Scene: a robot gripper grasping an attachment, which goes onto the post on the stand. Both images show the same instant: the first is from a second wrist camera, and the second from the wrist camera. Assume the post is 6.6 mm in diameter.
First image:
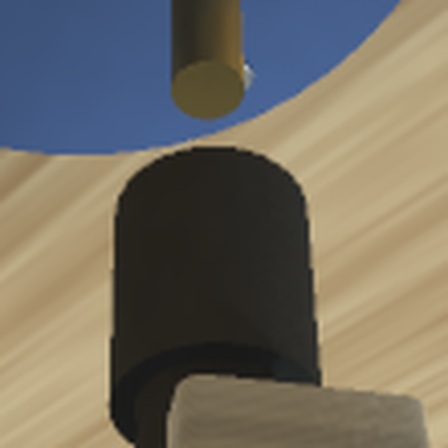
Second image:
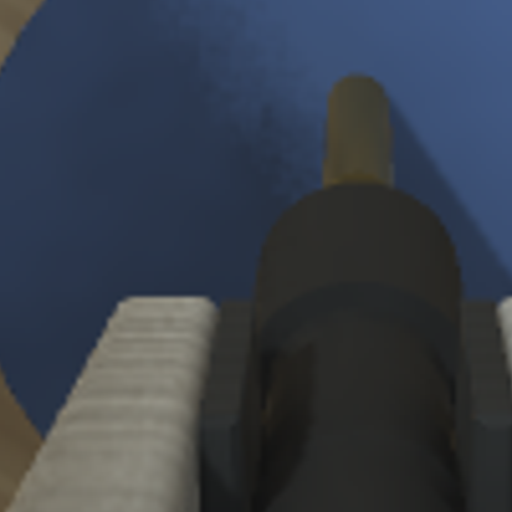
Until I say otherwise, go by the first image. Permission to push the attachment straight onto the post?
Yes. It's lined up and straight, so slide it straight on.
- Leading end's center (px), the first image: (211, 216)
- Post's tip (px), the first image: (207, 91)
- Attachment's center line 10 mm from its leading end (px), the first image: (213, 308)
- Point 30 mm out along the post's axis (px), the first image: (214, 356)
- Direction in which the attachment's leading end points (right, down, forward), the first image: [0.00, -0.84, 0.53]
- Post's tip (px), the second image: (358, 208)
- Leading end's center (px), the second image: (358, 276)
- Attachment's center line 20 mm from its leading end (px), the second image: (358, 395)
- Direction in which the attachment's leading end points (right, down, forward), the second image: [0.00, -0.19, 0.98]
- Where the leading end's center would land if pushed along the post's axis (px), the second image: (358, 208)
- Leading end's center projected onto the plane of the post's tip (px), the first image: (207, 91)
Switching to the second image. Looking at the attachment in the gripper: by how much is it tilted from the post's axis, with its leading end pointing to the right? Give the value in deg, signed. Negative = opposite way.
0
